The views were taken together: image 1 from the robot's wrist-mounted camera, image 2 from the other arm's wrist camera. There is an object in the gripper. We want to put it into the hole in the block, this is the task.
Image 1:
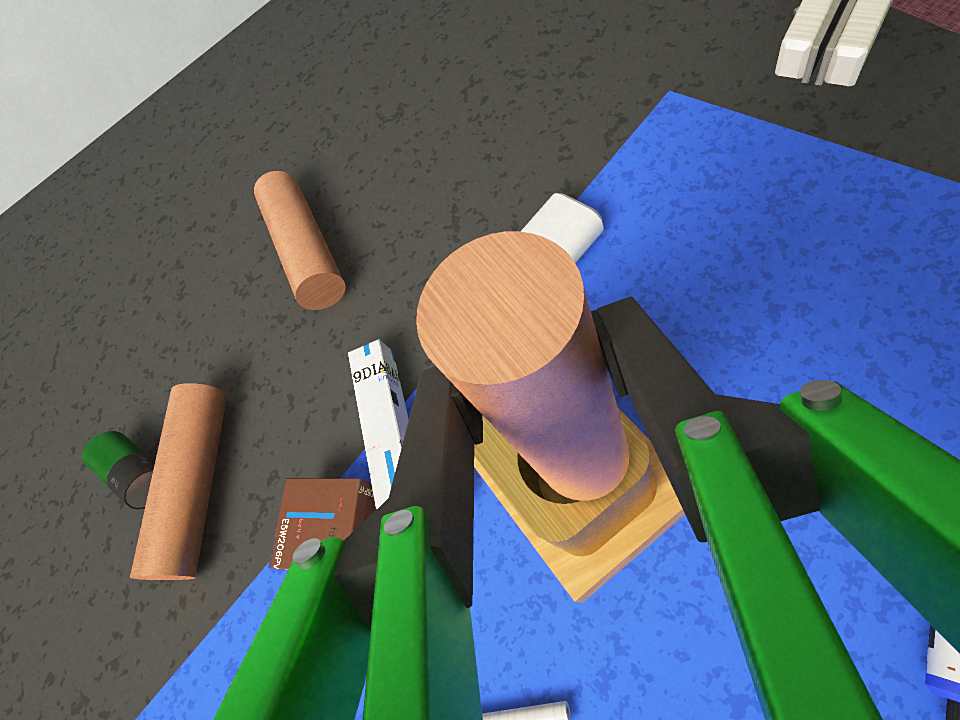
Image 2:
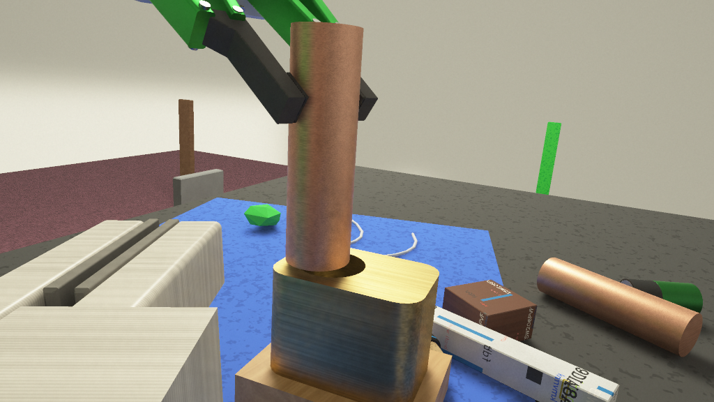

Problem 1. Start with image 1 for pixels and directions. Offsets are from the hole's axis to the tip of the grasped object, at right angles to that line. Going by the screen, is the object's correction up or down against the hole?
The correction is up on the screen.
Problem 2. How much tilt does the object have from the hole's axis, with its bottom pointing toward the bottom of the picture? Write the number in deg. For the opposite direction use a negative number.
0
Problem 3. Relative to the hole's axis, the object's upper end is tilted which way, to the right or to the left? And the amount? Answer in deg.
1° right
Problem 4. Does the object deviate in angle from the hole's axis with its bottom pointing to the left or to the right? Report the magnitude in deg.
1° left
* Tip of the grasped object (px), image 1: (582, 454)
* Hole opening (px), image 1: (563, 454)
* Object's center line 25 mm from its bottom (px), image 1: (570, 433)
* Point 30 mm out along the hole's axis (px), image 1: (544, 429)
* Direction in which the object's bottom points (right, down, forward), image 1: [0.30, 0.40, 0.86]
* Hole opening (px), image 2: (331, 263)
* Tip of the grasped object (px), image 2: (317, 258)
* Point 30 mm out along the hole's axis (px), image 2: (335, 203)
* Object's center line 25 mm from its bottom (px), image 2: (319, 207)
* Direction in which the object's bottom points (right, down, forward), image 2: [-0.06, 0.96, 0.26]
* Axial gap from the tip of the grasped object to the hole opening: 3.1 mm
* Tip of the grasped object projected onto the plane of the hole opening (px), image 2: (317, 264)
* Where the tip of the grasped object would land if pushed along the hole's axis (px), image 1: (584, 456)
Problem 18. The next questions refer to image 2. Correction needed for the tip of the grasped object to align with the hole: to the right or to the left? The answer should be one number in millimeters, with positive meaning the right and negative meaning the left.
6.6
